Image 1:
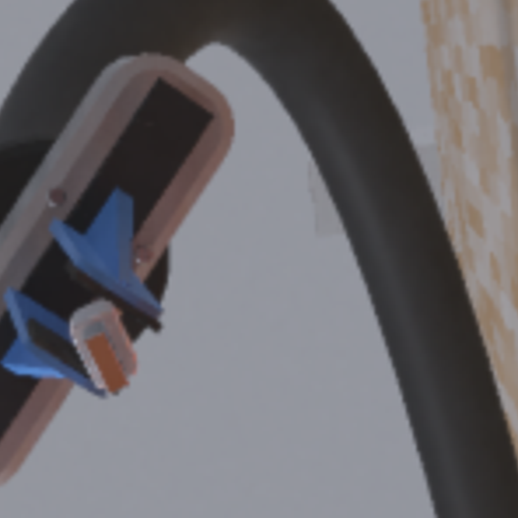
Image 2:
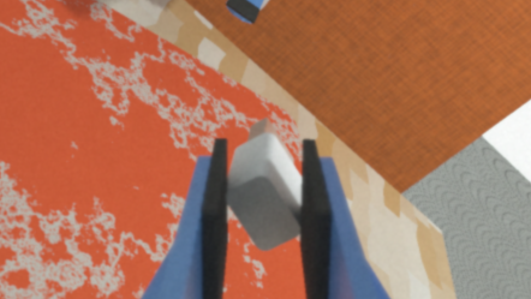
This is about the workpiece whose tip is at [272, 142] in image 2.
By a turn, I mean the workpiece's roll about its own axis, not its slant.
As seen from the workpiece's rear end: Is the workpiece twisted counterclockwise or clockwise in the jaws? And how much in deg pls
32° counterclockwise

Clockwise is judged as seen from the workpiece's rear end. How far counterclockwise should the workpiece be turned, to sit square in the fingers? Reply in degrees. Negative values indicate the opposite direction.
-32

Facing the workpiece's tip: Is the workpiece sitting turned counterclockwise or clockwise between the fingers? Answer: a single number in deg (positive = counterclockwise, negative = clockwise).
-32

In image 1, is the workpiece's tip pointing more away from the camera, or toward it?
toward
